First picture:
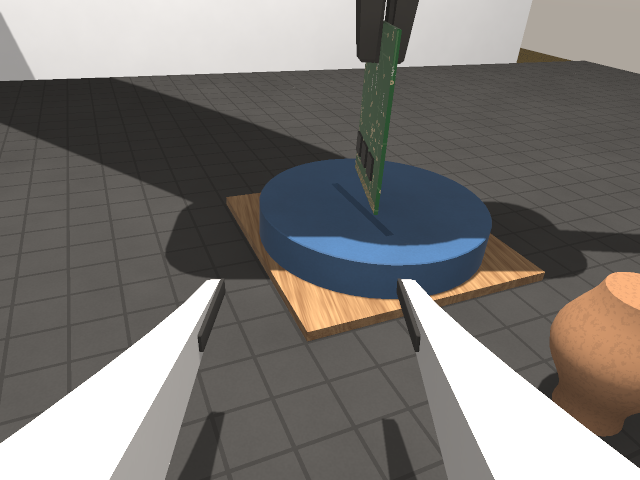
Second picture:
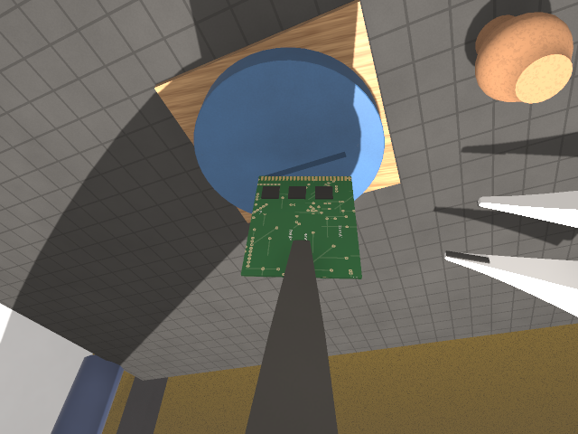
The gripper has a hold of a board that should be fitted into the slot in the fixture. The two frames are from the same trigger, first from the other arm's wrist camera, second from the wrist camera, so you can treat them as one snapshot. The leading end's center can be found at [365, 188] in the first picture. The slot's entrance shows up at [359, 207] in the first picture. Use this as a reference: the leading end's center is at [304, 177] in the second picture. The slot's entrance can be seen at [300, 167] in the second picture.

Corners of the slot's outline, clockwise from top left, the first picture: [330, 183], [337, 182], [394, 234], [386, 236]
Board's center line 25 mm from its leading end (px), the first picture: [371, 132]
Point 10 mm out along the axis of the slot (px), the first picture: [361, 186]
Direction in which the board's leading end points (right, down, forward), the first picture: [-0.06, 0.87, 0.50]
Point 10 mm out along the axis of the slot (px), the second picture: [300, 178]
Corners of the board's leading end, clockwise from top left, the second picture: [260, 175], [350, 176], [350, 178], [260, 178]
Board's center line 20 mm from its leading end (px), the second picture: [303, 201]
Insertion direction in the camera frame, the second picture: [0.03, -0.71, 0.70]
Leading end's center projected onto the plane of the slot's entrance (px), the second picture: [304, 166]
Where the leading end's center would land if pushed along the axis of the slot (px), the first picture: [362, 209]

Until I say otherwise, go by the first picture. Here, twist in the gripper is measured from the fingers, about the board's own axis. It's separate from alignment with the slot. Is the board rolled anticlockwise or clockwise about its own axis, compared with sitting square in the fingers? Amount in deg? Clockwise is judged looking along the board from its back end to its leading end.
0 degrees

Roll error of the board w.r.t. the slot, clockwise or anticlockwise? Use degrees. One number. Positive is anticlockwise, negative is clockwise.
-19

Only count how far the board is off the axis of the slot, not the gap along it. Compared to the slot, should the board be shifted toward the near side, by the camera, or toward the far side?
Toward the far side, 2.1 mm.

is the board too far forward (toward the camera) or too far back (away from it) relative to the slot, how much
too far forward, 2.1 mm

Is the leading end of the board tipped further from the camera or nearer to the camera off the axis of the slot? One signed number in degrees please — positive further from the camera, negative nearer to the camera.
-1

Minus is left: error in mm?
1.5 mm

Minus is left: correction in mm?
-1.5 mm

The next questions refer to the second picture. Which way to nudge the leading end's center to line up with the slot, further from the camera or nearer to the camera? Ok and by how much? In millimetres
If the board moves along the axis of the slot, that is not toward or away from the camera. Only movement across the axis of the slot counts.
1.1 mm further

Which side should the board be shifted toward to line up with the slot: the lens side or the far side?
the far side
